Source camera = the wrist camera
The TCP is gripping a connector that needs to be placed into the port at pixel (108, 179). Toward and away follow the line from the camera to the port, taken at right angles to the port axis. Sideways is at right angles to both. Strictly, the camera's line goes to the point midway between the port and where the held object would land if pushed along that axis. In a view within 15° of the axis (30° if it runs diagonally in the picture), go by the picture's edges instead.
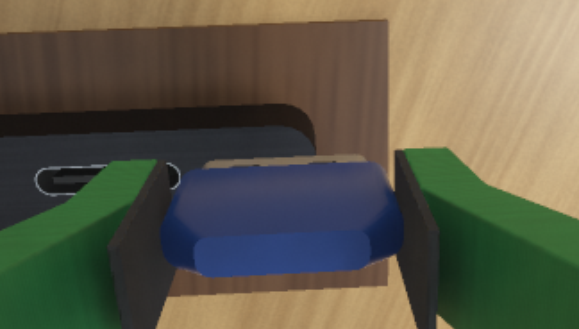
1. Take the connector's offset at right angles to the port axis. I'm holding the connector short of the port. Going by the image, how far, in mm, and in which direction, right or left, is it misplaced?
31.5 mm, right
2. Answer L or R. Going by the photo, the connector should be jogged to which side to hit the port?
L
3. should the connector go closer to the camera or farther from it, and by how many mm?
farther from the camera, 27.6 mm
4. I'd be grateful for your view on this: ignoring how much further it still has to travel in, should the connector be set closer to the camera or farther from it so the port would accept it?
farther
